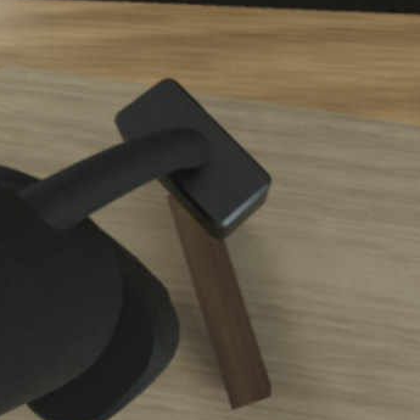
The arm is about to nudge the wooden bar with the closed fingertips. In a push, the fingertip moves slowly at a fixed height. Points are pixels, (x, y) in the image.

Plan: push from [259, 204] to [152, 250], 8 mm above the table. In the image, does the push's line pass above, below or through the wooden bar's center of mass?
Above it

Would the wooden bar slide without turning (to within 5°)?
No
